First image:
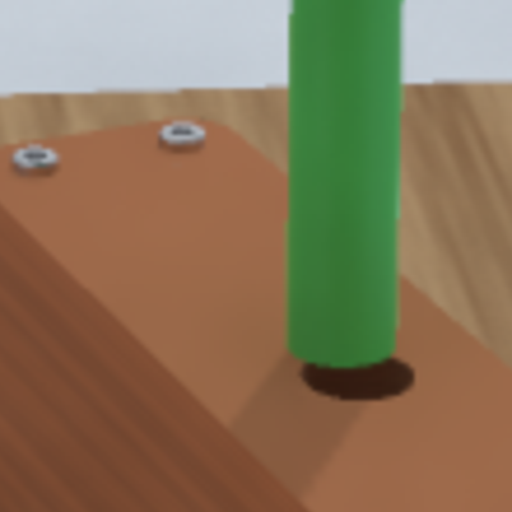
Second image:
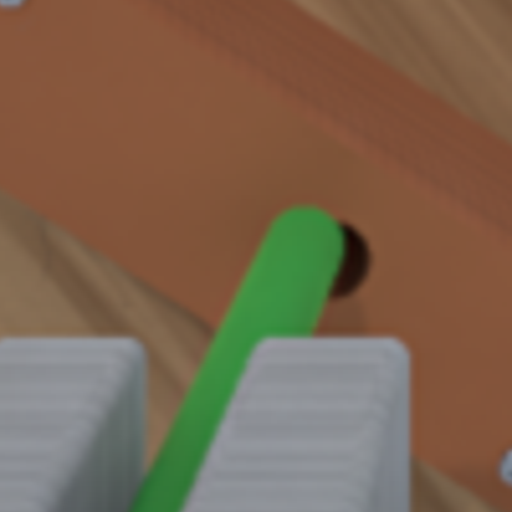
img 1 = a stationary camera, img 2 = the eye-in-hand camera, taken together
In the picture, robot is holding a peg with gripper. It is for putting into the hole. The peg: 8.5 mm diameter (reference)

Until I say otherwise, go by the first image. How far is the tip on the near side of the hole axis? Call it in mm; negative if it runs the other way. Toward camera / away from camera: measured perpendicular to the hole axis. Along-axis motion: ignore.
-3
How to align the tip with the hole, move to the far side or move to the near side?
near side
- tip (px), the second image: [304, 245]
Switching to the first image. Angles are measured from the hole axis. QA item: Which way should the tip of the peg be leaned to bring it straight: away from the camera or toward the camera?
The tip should be leaned 2° away from the camera.
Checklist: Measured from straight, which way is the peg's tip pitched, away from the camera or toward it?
The tip is pitched 2° toward the camera.
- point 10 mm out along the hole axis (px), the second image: [319, 300]
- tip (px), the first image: [341, 344]
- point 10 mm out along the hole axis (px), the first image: [362, 257]
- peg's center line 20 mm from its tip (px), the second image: [269, 324]
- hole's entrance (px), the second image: [330, 260]
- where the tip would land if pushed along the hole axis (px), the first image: [340, 356]
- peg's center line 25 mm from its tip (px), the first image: [346, 41]
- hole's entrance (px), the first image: [358, 375]
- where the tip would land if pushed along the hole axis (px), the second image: [305, 241]
